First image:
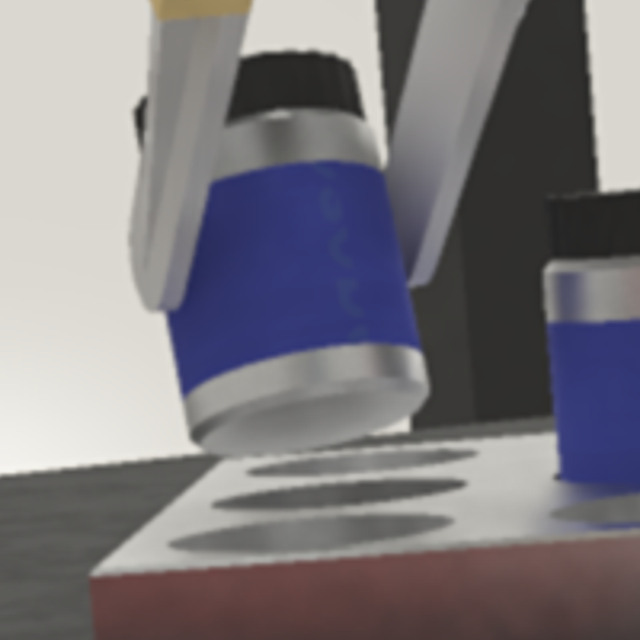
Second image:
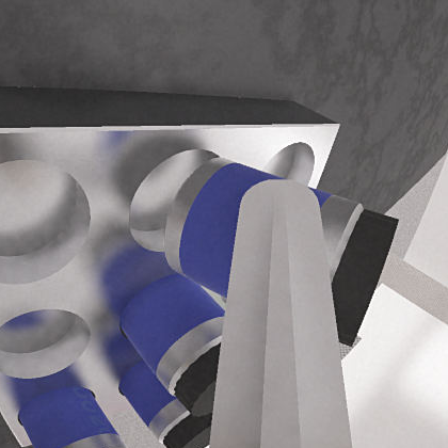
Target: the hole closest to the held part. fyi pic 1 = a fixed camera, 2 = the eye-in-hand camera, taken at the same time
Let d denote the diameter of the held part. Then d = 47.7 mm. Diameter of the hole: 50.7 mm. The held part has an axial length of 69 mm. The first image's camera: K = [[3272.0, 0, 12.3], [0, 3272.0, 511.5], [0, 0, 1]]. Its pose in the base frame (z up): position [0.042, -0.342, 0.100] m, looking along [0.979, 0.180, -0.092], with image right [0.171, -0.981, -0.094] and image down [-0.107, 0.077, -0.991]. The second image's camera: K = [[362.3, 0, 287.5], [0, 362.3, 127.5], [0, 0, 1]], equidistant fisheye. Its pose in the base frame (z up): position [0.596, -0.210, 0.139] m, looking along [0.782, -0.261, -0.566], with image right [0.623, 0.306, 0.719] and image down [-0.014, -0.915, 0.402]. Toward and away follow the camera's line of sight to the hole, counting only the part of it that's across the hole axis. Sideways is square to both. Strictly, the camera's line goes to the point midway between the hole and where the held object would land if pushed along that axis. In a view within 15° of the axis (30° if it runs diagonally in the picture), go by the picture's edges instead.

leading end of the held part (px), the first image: (310, 424)
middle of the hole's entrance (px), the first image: (338, 494)
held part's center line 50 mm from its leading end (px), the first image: (262, 183)
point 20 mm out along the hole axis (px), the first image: (330, 392)
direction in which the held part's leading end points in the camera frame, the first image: [0.17, 0.96, -0.22]
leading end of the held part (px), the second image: (201, 215)
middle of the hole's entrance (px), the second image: (183, 203)
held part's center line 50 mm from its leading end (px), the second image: (323, 264)
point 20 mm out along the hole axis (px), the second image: (211, 231)
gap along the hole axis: 14.2 mm
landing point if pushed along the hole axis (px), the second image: (181, 196)
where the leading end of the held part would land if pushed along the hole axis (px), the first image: (316, 496)
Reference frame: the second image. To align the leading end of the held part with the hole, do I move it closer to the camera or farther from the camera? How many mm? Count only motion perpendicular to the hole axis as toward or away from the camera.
farther, 4.2 mm
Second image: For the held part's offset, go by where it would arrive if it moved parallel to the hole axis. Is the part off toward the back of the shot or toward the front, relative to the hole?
Toward the front
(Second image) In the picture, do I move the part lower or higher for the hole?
Move it lower in the picture.
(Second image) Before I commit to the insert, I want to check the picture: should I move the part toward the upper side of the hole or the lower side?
Move it toward the lower side in the picture.
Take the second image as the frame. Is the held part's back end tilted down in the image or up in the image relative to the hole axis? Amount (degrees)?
up, 17.0°
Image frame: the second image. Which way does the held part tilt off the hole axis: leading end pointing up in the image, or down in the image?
down
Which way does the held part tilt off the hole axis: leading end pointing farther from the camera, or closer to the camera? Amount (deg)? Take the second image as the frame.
closer, 7.1°
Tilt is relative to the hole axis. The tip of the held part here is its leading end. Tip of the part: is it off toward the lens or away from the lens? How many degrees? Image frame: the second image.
Toward the lens, 7.1°
